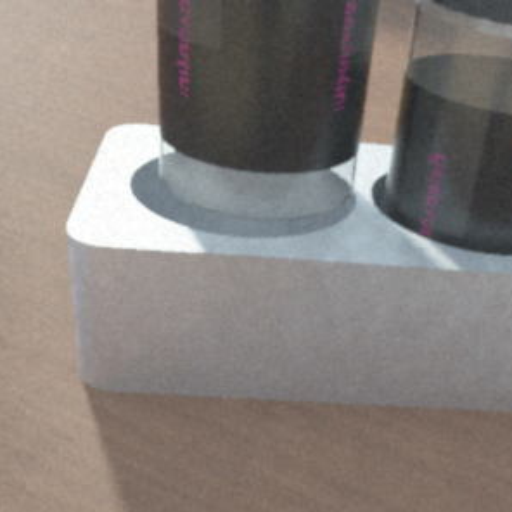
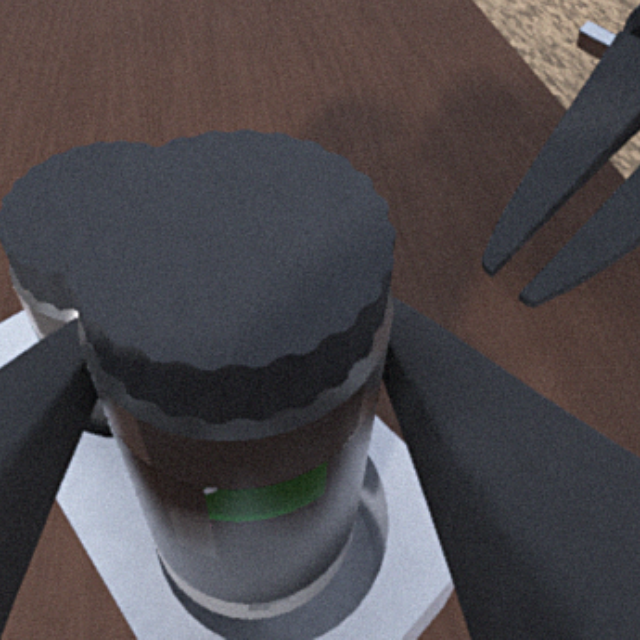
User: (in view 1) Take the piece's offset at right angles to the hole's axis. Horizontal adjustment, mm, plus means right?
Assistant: -3.2 mm
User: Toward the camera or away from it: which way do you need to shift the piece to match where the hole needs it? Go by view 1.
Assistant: Toward
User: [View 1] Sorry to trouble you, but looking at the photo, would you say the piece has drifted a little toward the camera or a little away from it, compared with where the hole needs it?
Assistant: away
